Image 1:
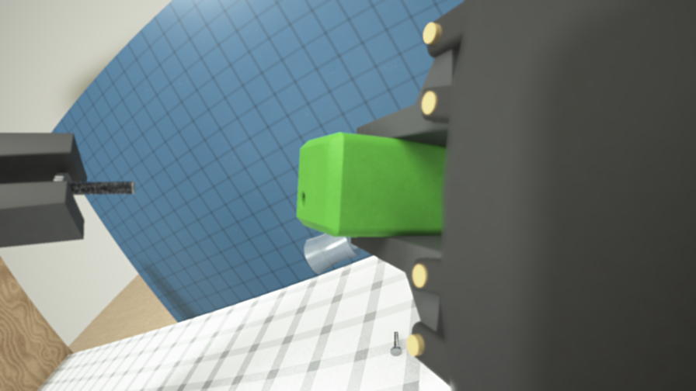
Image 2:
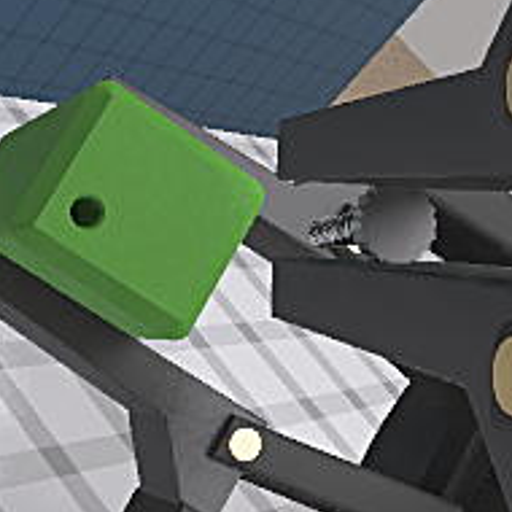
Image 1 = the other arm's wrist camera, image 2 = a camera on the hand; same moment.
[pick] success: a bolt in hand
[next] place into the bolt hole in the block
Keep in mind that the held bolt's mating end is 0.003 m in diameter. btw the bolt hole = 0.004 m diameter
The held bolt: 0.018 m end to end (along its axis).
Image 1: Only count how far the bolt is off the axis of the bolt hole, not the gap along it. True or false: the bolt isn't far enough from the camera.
True
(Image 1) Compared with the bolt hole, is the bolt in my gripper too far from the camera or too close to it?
It's too close to the camera.
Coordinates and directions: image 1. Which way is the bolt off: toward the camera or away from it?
Toward the camera, 12.2 mm.
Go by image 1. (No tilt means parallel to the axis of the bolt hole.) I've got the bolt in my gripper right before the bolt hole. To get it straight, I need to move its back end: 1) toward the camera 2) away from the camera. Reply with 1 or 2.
1
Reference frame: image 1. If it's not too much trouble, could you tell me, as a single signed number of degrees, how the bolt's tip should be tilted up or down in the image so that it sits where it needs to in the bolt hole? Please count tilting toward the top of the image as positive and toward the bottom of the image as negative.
-3°
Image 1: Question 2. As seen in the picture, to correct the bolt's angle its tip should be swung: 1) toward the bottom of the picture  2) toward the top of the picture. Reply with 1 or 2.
1
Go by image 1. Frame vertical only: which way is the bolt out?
Toward the top
